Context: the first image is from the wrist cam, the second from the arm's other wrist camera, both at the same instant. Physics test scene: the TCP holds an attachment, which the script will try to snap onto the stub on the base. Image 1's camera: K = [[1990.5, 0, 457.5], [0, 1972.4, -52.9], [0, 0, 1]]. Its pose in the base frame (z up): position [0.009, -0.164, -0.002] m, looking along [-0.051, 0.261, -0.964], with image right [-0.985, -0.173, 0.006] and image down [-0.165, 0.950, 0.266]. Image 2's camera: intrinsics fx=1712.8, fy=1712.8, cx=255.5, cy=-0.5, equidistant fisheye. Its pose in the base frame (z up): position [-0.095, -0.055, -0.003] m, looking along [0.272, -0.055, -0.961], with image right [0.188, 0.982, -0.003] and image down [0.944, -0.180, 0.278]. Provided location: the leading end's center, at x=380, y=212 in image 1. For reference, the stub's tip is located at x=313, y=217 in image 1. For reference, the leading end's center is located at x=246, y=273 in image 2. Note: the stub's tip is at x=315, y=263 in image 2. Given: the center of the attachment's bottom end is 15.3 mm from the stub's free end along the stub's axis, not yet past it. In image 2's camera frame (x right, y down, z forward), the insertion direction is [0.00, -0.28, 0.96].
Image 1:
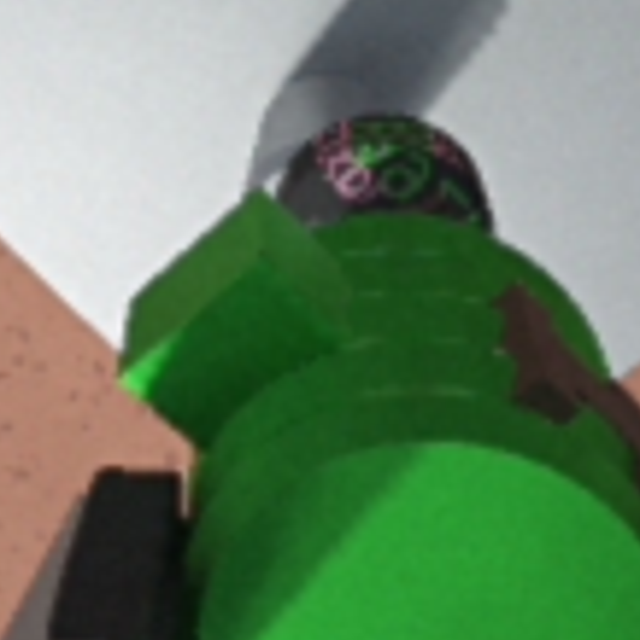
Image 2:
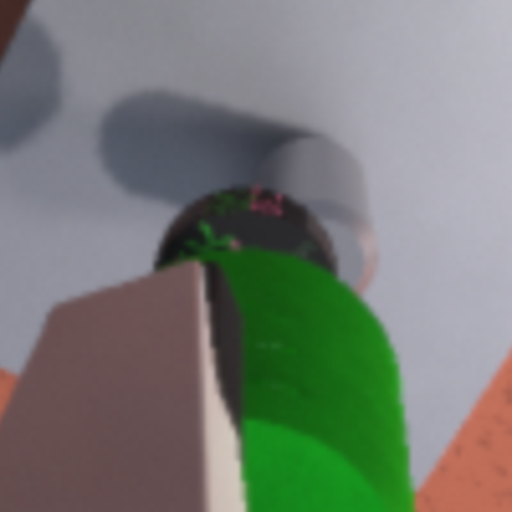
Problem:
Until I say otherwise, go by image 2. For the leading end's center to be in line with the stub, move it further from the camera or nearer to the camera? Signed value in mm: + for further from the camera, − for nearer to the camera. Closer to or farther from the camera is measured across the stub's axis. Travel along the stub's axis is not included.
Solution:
6
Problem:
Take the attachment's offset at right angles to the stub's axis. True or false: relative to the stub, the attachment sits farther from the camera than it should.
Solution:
False
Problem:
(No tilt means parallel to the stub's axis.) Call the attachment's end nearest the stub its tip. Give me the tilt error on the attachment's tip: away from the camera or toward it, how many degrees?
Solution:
Away from the camera, 4.7°
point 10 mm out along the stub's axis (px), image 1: x=307, y=251
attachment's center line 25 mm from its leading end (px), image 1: x=394, y=309
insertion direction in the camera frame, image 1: [-0.01, -0.27, 0.96]
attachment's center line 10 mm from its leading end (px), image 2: x=243, y=300
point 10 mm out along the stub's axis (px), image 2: x=317, y=293
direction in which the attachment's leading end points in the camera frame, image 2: [0.03, -0.20, 0.98]
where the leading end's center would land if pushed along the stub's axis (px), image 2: x=247, y=227
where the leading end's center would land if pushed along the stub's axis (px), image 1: x=384, y=163
